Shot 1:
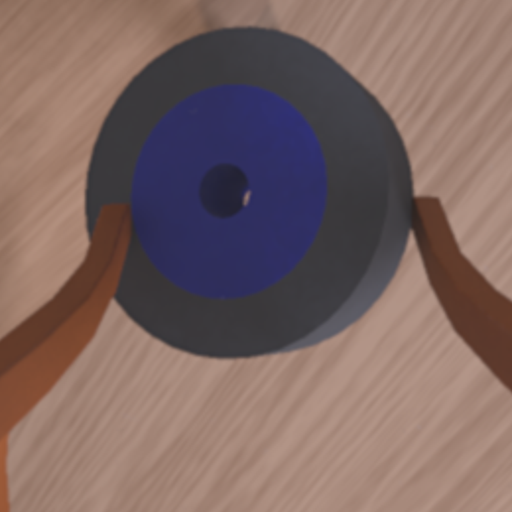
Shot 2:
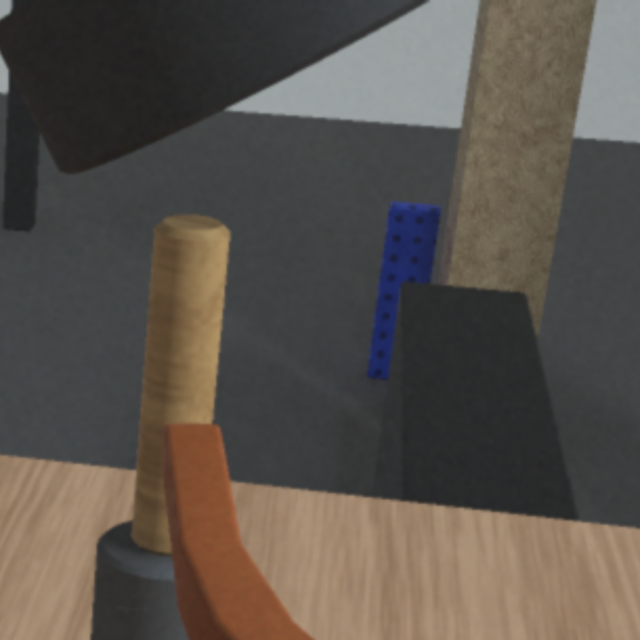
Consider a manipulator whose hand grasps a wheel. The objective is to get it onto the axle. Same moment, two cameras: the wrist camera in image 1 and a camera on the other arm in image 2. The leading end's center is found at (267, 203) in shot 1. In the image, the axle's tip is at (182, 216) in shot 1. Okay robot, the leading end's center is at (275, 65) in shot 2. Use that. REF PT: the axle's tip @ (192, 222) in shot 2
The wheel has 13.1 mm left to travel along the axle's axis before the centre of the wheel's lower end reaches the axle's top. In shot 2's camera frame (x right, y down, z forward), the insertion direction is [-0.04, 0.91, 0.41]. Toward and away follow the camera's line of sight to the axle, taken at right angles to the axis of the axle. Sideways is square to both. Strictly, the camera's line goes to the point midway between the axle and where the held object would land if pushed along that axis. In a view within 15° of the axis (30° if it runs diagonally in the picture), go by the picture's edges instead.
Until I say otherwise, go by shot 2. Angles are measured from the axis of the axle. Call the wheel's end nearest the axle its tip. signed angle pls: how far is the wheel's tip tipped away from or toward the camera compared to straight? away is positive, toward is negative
-6°

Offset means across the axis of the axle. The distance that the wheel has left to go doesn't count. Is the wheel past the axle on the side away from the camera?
Yes

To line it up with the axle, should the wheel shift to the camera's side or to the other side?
the camera's side
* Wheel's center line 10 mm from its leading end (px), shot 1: (243, 196)
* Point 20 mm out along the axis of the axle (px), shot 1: (160, 257)
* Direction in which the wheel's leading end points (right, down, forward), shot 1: [0.41, 0.08, 0.91]
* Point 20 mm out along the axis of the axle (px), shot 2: (210, 19)
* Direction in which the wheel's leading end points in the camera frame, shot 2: [0.46, 0.86, 0.21]
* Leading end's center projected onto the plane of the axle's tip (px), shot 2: (263, 185)
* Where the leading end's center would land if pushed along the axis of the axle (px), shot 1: (273, 180)

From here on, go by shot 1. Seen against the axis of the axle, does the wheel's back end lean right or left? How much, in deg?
26 deg left

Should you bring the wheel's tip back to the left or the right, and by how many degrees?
The left, 26°
